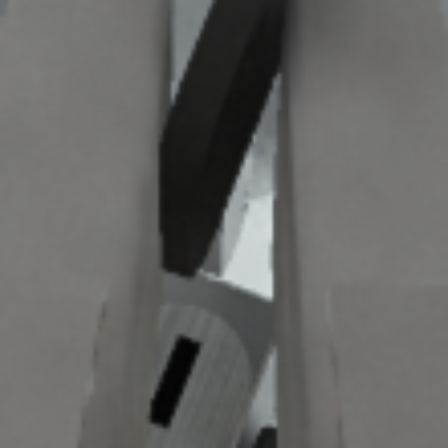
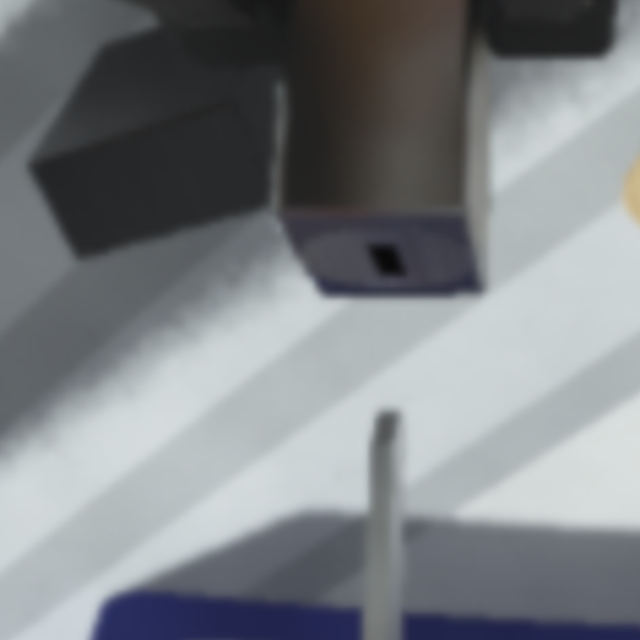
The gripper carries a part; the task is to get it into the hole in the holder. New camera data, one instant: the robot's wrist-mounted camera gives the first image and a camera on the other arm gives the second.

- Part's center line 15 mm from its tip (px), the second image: [385, 599]

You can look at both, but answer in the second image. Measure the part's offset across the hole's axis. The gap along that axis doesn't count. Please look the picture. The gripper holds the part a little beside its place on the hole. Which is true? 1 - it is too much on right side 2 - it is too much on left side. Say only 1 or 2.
1
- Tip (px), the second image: [391, 412]
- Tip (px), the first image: [225, 243]
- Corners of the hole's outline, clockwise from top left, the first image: [178, 334], [202, 343], [168, 429], [143, 420]
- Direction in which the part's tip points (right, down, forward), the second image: [0.01, -0.98, 0.20]

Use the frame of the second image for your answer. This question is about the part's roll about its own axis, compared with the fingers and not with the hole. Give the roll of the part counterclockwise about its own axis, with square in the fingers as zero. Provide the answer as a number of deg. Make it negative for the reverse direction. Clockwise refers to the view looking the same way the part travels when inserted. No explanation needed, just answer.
-18

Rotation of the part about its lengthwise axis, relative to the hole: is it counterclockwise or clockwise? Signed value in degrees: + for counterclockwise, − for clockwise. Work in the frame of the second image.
2
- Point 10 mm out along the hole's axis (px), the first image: [165, 360]

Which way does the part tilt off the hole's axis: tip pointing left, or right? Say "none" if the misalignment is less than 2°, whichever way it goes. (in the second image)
none

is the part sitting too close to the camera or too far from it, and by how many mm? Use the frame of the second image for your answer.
too far from the camera, 11 mm

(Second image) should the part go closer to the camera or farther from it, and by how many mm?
closer to the camera, 11 mm

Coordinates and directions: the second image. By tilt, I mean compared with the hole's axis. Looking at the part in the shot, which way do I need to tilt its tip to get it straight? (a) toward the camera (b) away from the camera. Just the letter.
b

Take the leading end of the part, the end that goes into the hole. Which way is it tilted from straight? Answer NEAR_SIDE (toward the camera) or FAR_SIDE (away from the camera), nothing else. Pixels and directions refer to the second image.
NEAR_SIDE
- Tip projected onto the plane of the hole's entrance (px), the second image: [394, 303]
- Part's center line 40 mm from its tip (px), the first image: [234, 57]
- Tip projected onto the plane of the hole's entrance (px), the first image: [229, 268]
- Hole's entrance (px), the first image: [173, 381]
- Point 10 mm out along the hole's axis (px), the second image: [383, 390]
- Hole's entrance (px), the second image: [387, 259]
